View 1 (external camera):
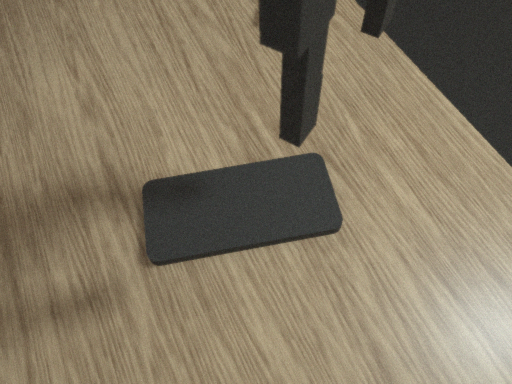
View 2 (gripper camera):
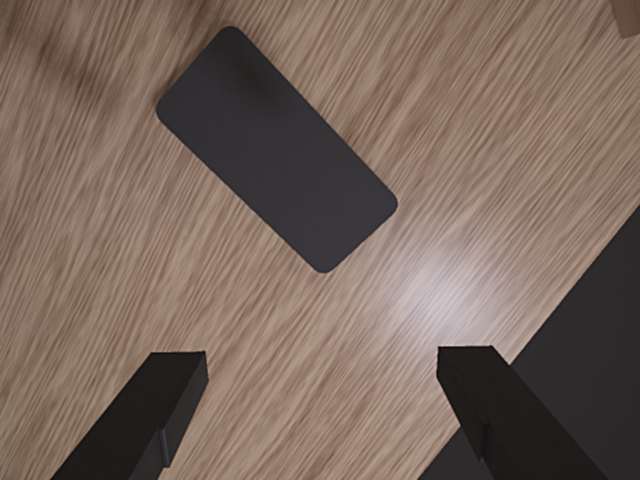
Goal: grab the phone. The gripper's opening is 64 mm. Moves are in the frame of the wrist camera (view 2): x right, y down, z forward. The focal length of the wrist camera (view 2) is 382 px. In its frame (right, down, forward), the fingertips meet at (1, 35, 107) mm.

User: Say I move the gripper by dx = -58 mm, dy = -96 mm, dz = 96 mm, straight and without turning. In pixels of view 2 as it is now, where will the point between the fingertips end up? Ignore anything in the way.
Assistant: (210, 124)

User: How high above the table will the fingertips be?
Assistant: 29 mm

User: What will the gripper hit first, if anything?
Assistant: Nothing
